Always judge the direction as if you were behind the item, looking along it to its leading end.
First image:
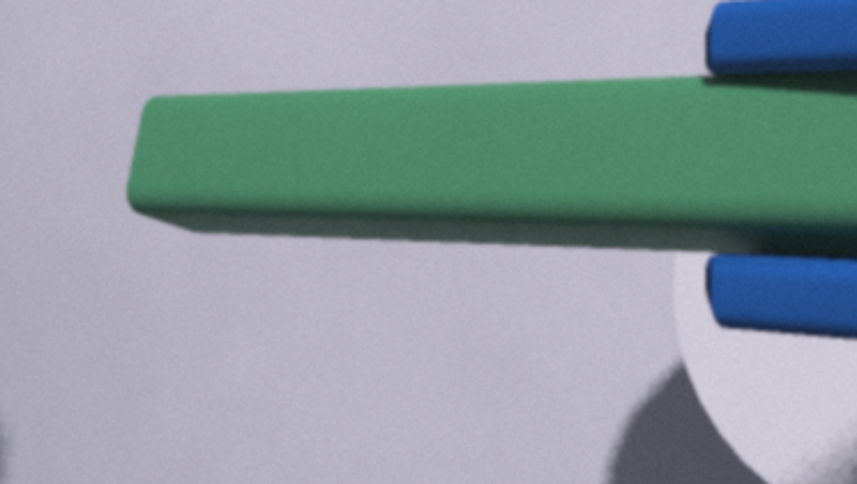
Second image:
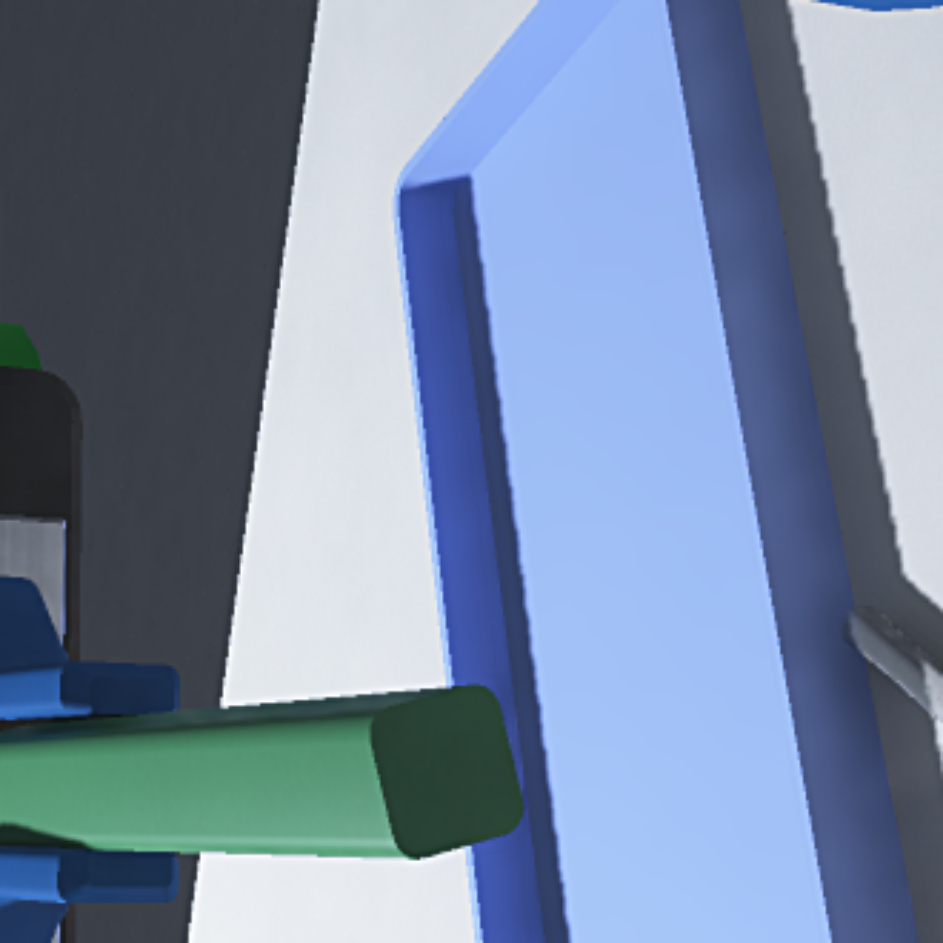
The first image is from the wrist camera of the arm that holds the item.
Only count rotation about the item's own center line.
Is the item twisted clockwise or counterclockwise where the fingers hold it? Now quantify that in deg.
Clockwise, 15°

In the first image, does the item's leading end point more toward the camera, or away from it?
Away
